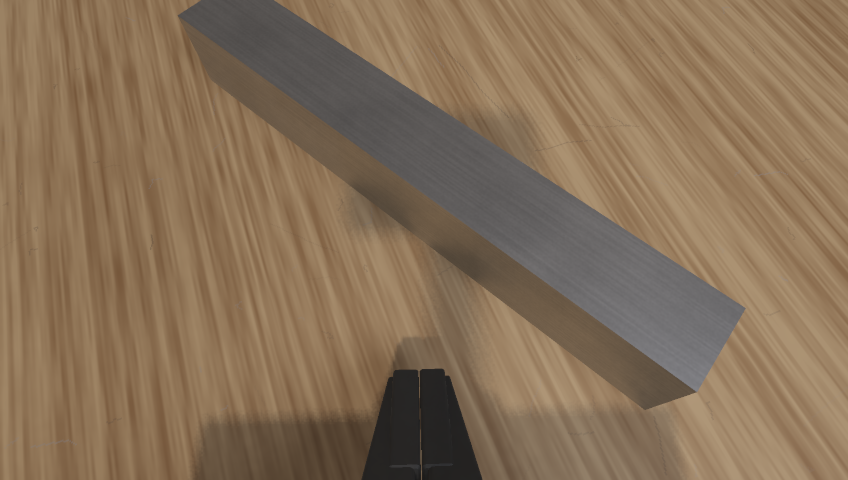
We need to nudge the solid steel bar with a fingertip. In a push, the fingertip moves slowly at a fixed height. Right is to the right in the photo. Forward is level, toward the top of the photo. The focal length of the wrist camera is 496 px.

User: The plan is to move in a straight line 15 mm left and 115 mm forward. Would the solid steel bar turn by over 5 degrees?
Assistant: Yes.
